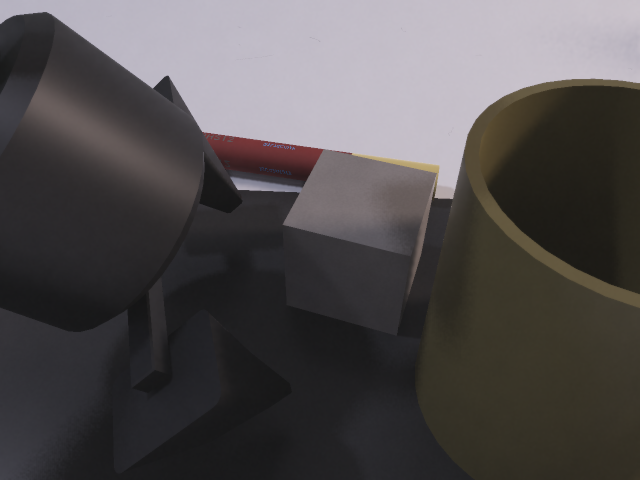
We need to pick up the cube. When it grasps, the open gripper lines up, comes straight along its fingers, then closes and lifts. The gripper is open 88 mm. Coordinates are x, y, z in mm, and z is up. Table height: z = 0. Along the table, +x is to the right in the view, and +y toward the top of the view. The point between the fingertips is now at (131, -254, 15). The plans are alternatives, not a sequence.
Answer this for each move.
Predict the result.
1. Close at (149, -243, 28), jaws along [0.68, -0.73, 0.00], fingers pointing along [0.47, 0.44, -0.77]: It slips out as the fingers close.
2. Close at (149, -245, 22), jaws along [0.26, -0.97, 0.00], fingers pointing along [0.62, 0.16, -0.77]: It slips out as the fingers close.
